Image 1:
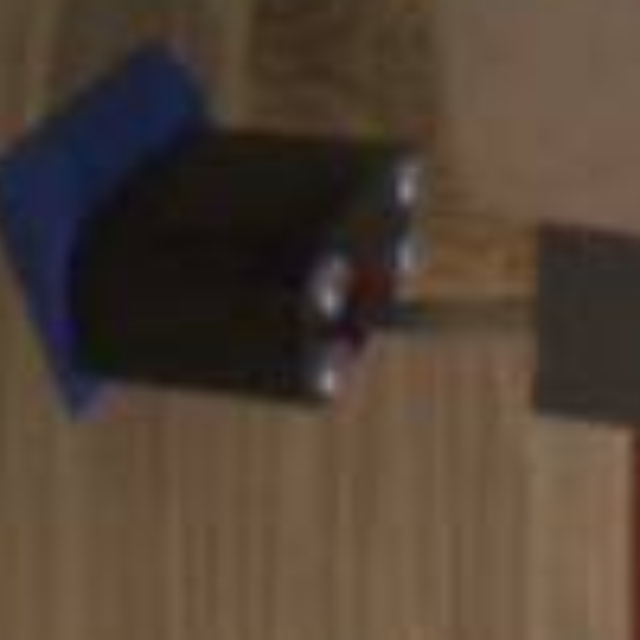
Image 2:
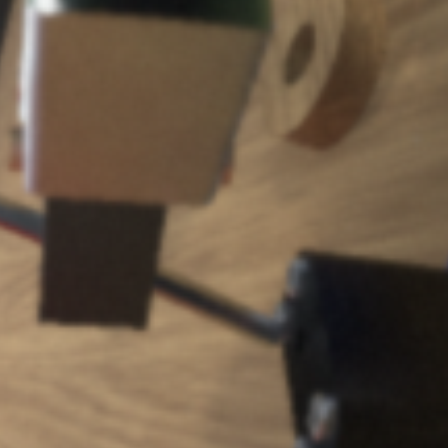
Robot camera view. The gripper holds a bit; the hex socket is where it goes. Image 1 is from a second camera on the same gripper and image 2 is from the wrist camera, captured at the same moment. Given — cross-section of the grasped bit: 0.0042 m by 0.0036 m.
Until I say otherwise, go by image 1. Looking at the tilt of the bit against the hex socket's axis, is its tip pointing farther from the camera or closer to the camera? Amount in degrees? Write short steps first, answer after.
If it were straight, the bit would be seen about 75° from end-on
It's seen about 56° from end-on
Its rear end leans 75 - 56 = 19° closer to the camera, so its tip points farther from the camera
=> Farther, 19°
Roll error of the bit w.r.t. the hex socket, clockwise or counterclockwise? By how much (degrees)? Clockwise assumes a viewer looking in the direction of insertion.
Can't tell exactly from this view: probably between 11° clockwise and 25° counterclockwise. A closer look or another angle would help.
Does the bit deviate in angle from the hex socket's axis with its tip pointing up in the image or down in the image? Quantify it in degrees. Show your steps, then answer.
Tip at (368, 322)
10 mm back along its center line: (456, 319)
If it were straight, that would be at (467, 336)
The difference has a component of 15.1 px up in the image
At about 10.31 px/mm, that's 15.1 / 10.31 = 1.5 mm
Its rear end leans asin(1.5 / 10) = 9° that way, so its tip points down in the image
=> Down, 9°
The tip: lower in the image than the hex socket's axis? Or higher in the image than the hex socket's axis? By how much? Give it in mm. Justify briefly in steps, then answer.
Tip at (368, 322), hex socket at (347, 296)
Gap along the axis ≈ 2.7 mm
Pushed straight in, it lands at (342, 319)
Its miss has a component of 23.5 px down in the image
Scale that way ≈ 10.01 px/mm
Offset = 23.5 / 10.01 = 2.3 mm
=> Lower, 2.3 mm
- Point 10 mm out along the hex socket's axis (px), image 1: (445, 308)
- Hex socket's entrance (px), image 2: (300, 340)
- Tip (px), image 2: (277, 337)
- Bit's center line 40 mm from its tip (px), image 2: (19, 219)
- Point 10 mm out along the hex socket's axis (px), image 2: (231, 334)
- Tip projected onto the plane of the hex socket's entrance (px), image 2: (295, 339)
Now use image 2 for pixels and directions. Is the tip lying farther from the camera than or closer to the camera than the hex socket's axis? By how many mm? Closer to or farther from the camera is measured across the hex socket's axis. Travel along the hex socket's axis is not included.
Farther, 2.4 mm
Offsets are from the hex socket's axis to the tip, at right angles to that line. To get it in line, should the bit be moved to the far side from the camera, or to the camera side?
To the camera side, 2.4 mm.
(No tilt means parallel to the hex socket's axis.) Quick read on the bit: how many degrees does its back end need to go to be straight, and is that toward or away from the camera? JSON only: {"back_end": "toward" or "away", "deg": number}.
{"back_end": "away", "deg": 4}
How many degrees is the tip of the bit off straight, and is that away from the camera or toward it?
4°, away from the camera
